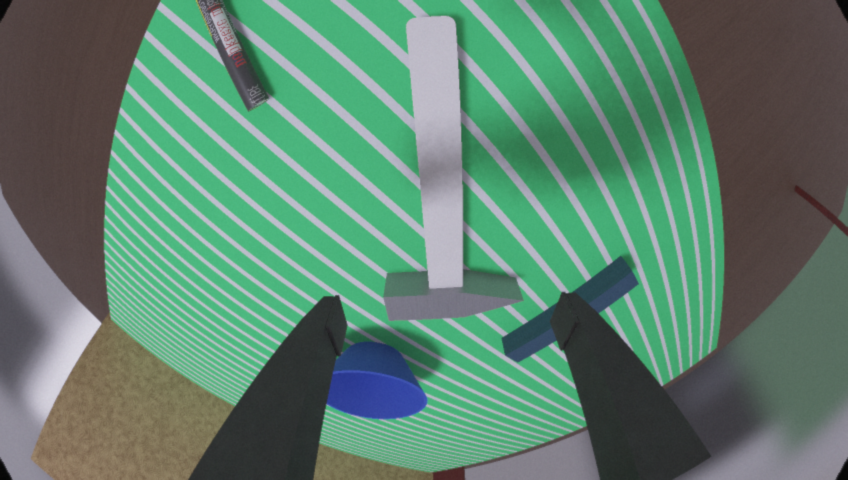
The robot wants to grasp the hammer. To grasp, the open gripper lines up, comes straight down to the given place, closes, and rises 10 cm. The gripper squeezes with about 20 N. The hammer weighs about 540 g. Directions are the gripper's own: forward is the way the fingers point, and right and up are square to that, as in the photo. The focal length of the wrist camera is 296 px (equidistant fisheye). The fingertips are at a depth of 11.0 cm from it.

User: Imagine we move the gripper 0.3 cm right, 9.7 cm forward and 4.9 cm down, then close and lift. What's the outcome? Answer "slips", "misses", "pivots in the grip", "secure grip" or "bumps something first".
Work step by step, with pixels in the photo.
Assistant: Open fingertips: (386, 256) and (499, 256)
Their height above the table: 0.8 cm
Way in: clear.
The fingers overlap it by 1.3 cm from their tips.
Width at the pads: 2.5 cm
Once gripped, the pads press on it head-on.
Weight: about 540 g
Center of mass: (441, 284), 2.3 cm horizontally from the middle of where it's gripped
The pads can hold that.
Answer: secure grip

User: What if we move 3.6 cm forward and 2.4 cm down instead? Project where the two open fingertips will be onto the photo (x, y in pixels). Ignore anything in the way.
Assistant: (365, 291) and (522, 289)

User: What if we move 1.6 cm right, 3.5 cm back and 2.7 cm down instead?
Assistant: (385, 423) and (590, 405)
